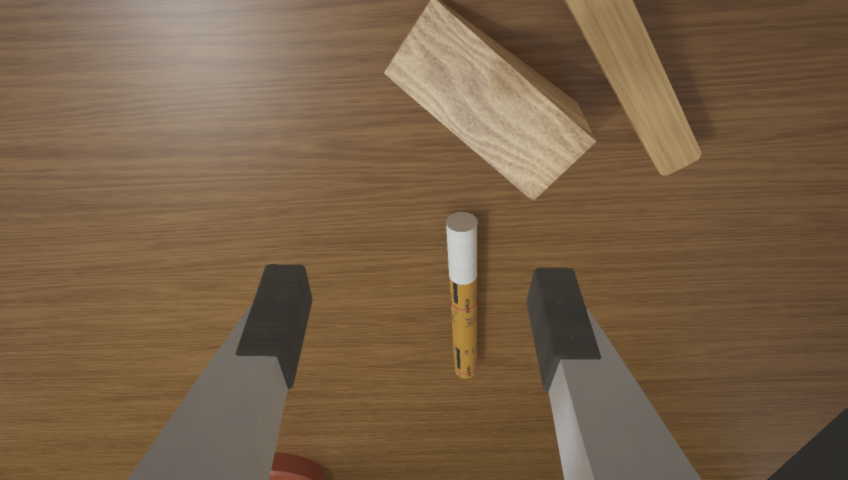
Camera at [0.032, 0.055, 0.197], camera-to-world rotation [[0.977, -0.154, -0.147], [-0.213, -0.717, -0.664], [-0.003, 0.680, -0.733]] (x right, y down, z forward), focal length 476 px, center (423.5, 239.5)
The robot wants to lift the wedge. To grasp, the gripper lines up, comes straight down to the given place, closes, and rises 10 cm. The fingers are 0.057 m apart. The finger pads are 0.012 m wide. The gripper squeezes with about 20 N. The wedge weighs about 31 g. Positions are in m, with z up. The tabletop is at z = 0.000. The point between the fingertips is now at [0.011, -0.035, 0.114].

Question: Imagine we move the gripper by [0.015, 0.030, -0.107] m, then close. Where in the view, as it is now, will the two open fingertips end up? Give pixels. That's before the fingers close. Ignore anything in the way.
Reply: [368, 13] and [518, 15]

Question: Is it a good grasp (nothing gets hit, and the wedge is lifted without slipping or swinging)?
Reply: No.

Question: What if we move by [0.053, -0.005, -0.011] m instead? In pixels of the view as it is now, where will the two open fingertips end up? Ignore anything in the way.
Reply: [512, 236] and [726, 239]

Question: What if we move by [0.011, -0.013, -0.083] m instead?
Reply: [383, 146] and [525, 148]

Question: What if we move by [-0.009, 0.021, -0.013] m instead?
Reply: [254, 194] and [479, 197]

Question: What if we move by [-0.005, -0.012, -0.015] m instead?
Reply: [318, 273] and [508, 275]
